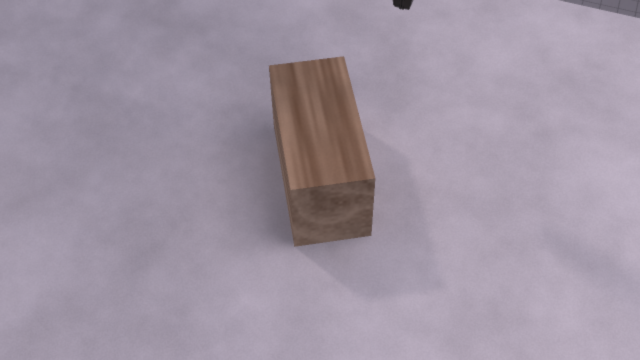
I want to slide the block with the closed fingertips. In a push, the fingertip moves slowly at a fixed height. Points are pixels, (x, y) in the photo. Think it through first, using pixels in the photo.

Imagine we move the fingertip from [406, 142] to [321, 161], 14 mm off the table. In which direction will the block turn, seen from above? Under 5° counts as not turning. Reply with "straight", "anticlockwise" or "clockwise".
Center of mass: [319, 149]
The line of the push goes through the center of mass.
That leaves almost no lever to turn it.
Answer: straight
